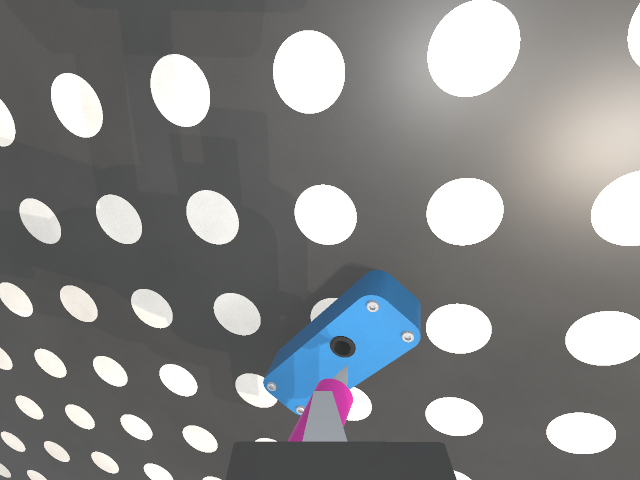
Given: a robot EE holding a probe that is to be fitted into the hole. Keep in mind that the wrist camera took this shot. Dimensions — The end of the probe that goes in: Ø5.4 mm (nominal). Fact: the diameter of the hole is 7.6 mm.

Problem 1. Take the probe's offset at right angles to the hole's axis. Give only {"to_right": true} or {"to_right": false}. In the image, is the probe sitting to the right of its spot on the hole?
{"to_right": true}
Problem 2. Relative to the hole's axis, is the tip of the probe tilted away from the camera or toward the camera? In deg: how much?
away, 2.0°
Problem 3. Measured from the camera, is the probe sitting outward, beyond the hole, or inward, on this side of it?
Inward
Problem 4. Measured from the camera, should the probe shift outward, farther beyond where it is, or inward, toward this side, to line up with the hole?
Outward
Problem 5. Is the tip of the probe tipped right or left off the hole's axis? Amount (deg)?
right, 7.1°
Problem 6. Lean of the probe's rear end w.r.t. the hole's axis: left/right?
left
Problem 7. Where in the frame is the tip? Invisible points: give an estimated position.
(347, 366)
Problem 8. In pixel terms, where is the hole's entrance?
(342, 348)
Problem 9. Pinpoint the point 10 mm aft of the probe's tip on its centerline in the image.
(338, 384)
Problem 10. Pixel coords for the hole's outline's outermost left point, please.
(333, 345)
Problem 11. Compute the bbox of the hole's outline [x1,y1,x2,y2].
[333, 340, 351, 355]
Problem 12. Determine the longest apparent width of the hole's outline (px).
19 px
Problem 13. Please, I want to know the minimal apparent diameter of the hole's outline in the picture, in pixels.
14 px
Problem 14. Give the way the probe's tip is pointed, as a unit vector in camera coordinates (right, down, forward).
[0.36, -0.35, 0.86]
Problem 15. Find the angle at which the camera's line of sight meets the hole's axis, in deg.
43.4°
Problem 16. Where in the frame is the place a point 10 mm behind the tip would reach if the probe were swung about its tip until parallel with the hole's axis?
(341, 386)
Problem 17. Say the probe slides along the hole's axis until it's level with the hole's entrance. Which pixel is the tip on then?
(352, 347)
